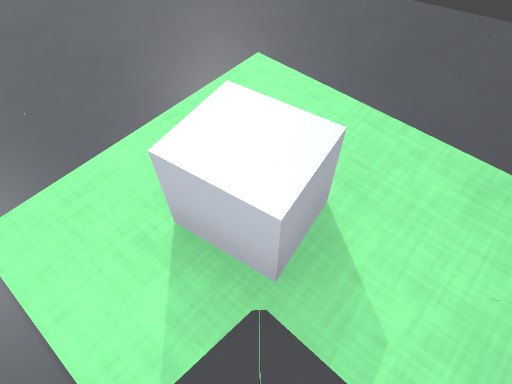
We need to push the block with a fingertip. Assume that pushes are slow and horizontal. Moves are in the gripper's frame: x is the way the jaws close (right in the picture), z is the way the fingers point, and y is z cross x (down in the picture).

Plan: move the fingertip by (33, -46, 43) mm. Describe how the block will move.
It slides along with almost no turn.
